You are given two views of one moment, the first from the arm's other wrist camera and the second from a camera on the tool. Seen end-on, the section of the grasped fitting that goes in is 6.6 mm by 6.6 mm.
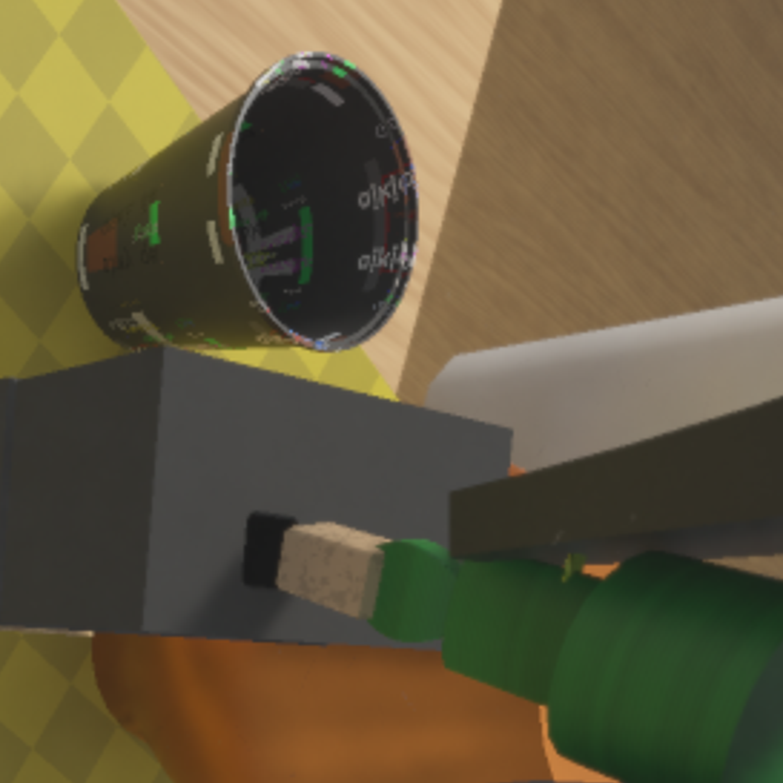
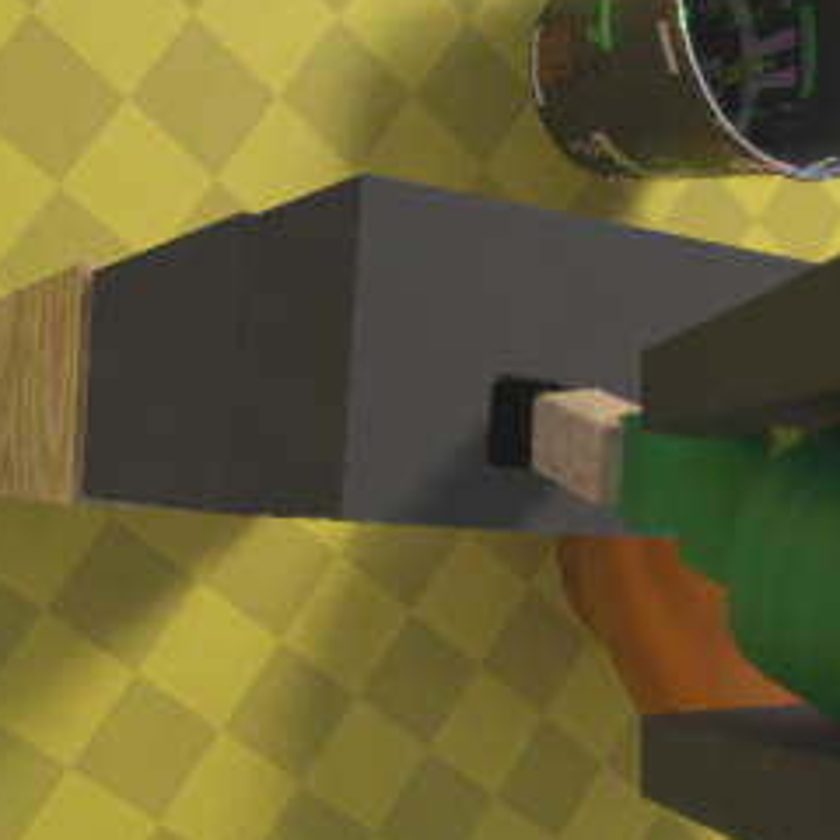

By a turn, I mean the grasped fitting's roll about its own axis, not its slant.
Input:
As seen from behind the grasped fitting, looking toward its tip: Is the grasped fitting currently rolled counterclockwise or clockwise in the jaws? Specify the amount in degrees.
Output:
Counterclockwise, 8.7°
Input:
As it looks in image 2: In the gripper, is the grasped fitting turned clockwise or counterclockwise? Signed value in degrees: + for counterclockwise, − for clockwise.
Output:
8.7
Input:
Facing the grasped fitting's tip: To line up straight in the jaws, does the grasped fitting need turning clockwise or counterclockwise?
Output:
Counterclockwise
